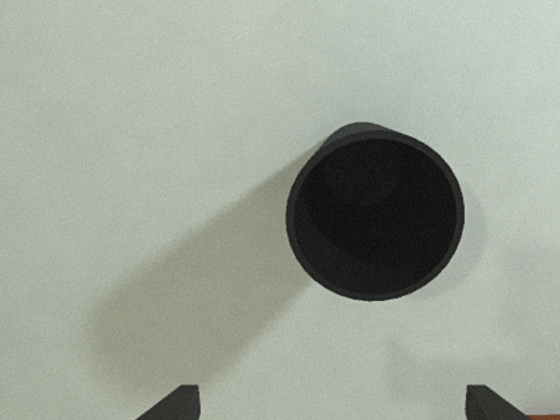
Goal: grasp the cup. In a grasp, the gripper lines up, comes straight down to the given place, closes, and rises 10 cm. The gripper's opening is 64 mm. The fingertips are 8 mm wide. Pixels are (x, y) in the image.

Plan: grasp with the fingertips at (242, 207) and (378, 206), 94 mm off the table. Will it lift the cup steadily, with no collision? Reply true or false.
true
